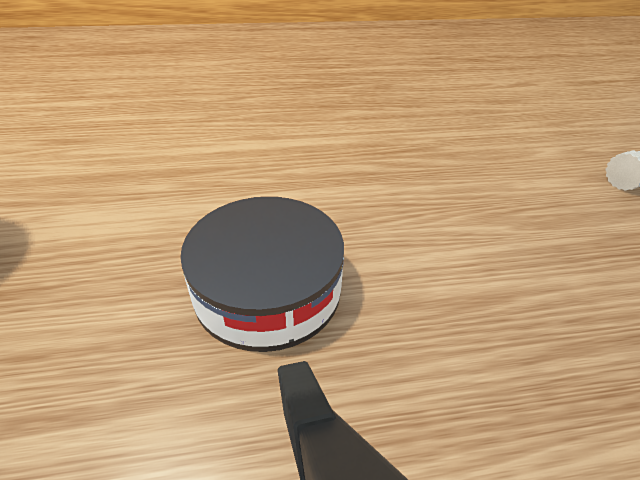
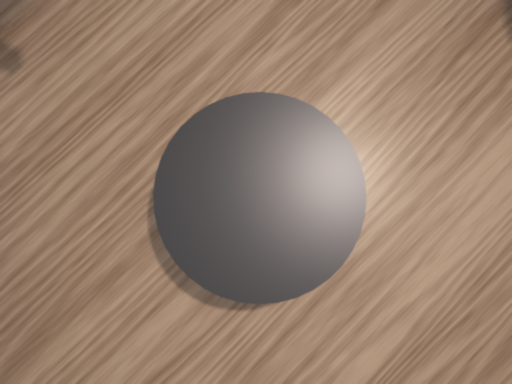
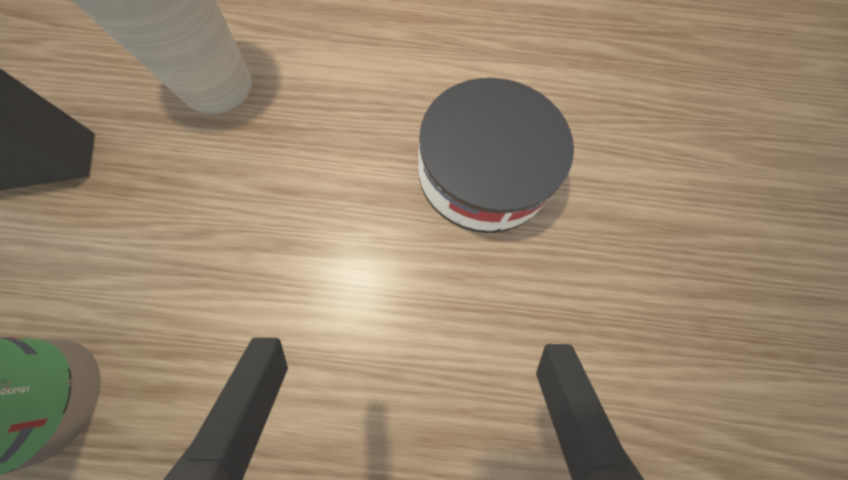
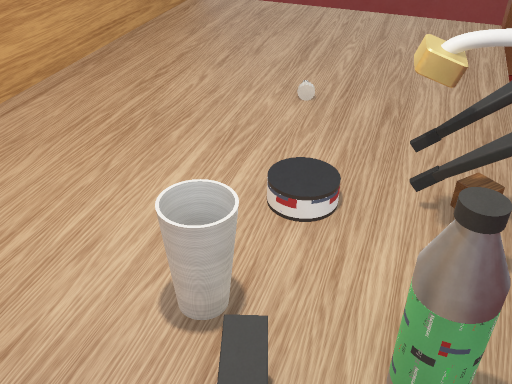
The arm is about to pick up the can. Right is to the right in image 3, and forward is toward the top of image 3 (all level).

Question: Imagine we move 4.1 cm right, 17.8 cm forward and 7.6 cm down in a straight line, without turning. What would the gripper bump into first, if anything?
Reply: The can
